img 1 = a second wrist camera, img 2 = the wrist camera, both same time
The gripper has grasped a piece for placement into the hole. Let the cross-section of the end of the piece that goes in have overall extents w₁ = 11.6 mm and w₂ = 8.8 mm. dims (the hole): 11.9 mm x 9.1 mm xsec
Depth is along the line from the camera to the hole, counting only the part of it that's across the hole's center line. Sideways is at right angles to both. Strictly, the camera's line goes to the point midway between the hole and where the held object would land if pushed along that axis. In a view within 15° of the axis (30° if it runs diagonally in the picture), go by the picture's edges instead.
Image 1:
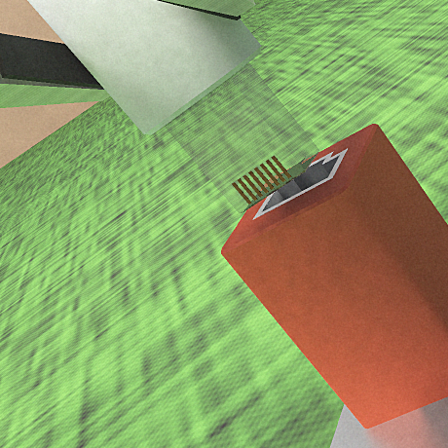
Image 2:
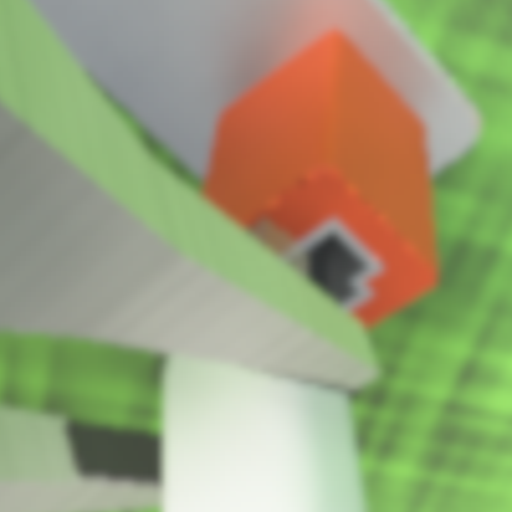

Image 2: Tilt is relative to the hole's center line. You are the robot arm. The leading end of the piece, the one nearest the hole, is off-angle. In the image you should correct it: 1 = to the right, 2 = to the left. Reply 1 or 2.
1
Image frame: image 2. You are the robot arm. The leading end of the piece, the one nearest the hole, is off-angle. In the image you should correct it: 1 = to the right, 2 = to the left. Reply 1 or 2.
1
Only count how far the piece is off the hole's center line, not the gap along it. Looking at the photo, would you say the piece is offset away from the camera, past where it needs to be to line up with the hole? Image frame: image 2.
No
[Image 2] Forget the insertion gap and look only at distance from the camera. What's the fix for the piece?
Move it away from the camera.
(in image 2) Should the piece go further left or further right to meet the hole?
right
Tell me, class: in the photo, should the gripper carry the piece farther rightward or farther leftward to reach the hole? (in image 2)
It should carry it farther rightward.
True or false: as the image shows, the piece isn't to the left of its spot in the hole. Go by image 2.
False
